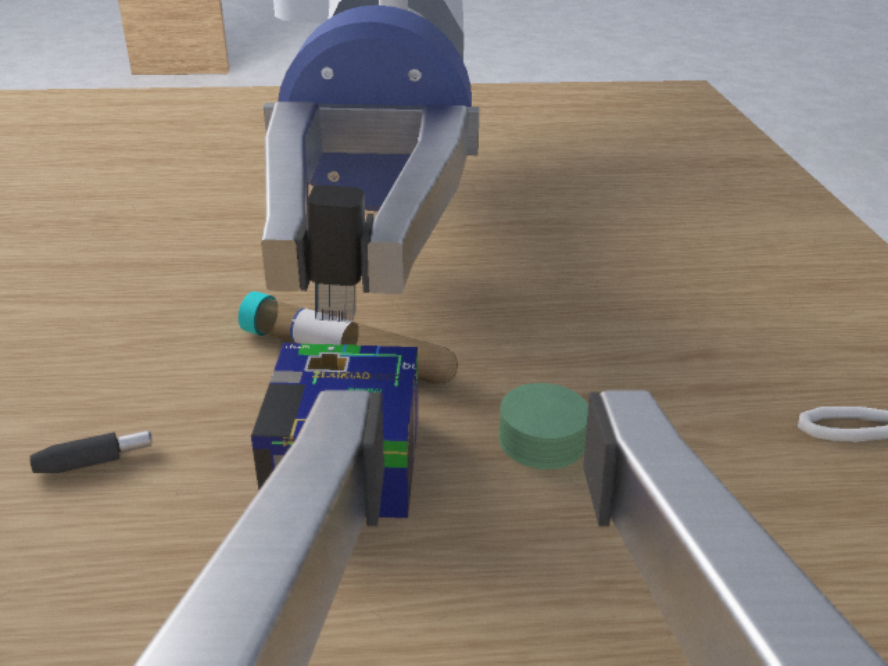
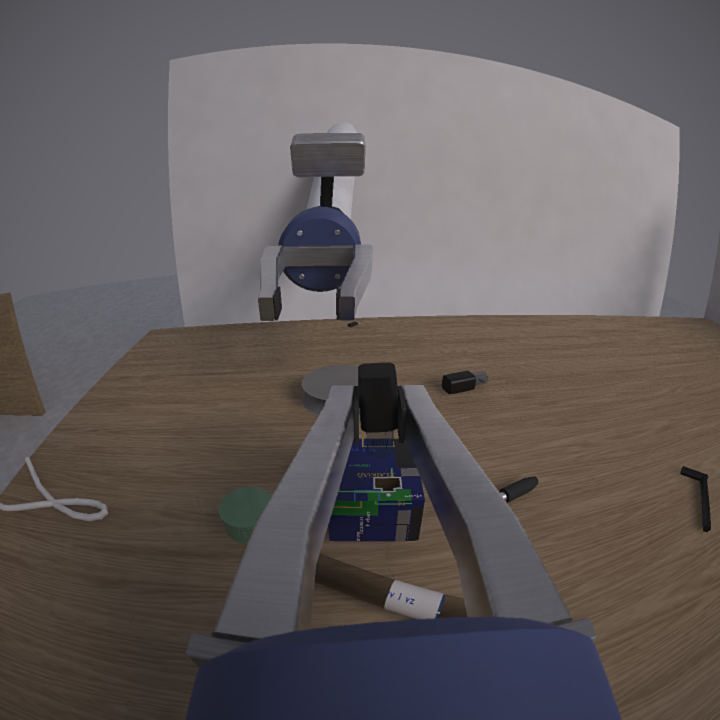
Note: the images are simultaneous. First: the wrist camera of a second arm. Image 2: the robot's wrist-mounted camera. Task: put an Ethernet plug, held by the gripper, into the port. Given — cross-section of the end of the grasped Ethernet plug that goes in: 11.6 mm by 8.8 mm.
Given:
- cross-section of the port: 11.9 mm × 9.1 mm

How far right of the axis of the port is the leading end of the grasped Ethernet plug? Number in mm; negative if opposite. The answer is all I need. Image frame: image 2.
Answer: -4.0

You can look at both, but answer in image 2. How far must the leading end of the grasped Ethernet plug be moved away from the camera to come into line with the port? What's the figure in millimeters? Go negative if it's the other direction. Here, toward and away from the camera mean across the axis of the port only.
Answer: -0.9

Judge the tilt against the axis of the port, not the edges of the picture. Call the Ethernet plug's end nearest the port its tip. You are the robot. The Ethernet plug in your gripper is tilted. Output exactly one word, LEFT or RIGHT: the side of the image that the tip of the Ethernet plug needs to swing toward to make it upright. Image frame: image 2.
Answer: LEFT

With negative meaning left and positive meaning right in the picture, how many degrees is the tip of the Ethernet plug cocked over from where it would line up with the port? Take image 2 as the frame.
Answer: 4°
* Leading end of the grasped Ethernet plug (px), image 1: [335, 316]
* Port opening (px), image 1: [327, 363]
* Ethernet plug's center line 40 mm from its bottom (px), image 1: [336, 197]
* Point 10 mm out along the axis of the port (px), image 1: [325, 338]
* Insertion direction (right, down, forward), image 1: [-0.01, 0.84, 0.55]
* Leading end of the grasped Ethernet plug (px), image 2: [380, 450]
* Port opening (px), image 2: [387, 483]
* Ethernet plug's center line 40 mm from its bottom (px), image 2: [376, 371]
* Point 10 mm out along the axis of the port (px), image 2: [388, 467]
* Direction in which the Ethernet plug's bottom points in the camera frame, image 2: [0.06, 0.91, 0.41]
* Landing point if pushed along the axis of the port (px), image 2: [379, 481]
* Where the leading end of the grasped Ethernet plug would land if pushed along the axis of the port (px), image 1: [339, 366]
